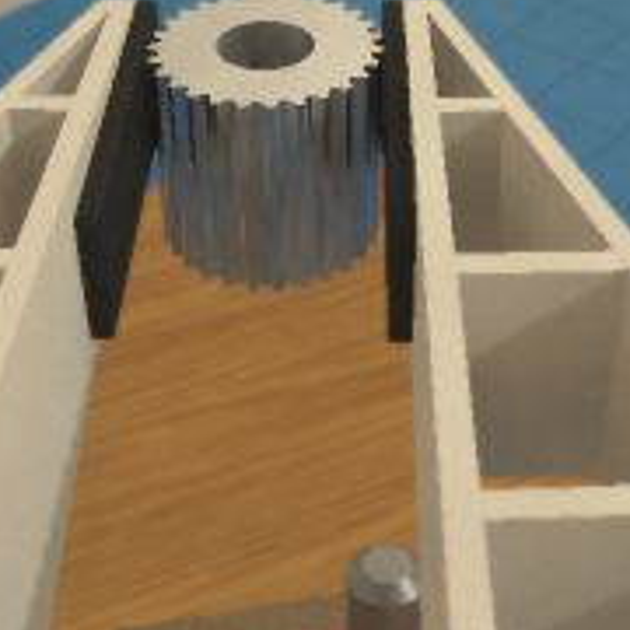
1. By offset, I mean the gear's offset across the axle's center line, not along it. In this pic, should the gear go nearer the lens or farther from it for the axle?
Nearer
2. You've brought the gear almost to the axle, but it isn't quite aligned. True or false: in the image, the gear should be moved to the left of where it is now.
False
